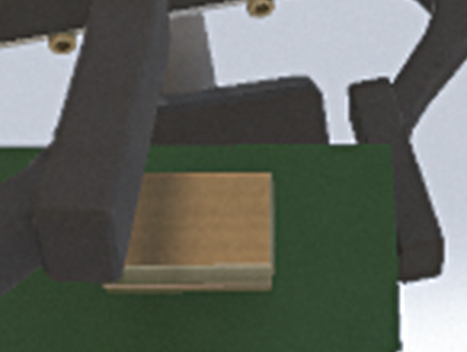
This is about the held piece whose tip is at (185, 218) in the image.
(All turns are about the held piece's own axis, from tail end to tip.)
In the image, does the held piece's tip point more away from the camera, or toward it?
Toward
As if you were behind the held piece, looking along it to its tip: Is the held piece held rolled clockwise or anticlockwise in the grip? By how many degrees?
Anticlockwise, 11 deg
